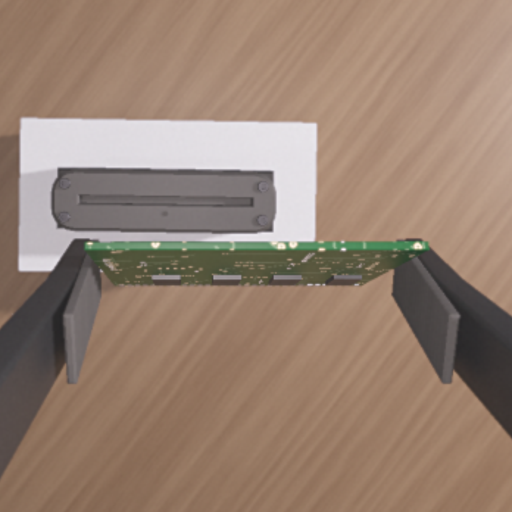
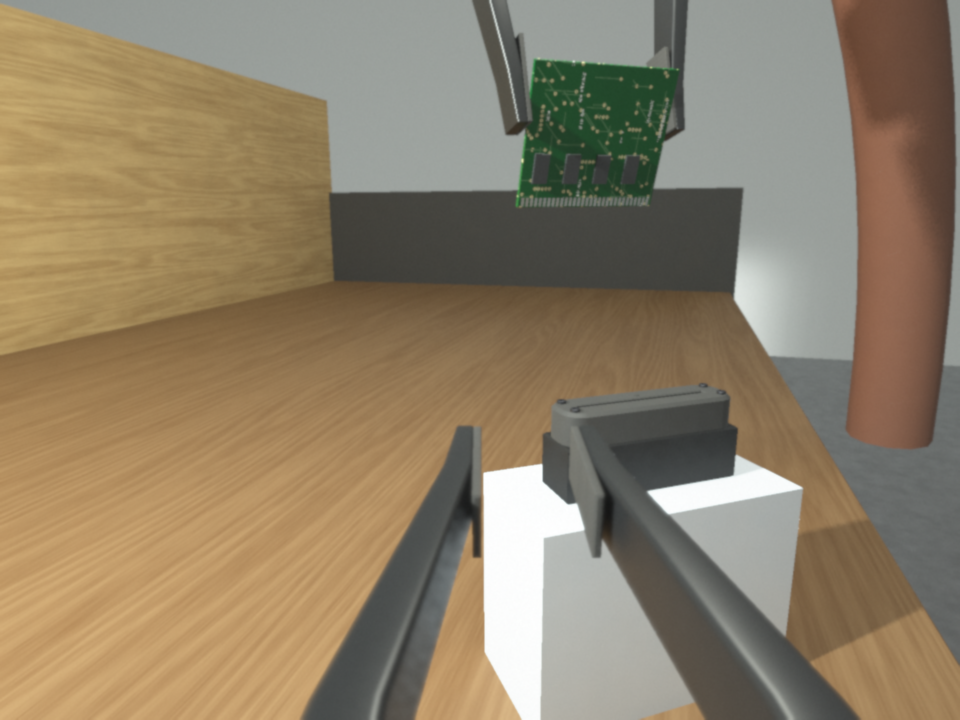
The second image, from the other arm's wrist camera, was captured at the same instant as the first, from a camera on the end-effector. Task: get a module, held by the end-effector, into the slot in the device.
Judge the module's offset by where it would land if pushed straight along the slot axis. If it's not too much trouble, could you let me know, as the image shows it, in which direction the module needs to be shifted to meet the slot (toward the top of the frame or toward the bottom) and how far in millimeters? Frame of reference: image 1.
Toward the top of the frame, 16.9 mm
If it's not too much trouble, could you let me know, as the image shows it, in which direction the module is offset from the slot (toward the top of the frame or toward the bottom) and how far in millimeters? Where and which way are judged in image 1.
Toward the bottom of the frame, 16.9 mm
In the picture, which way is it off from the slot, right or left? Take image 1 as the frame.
right
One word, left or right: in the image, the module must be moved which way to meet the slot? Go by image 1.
left
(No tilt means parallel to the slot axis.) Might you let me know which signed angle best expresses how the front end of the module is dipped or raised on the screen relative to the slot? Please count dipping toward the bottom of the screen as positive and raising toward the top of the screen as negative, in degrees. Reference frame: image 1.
+17°
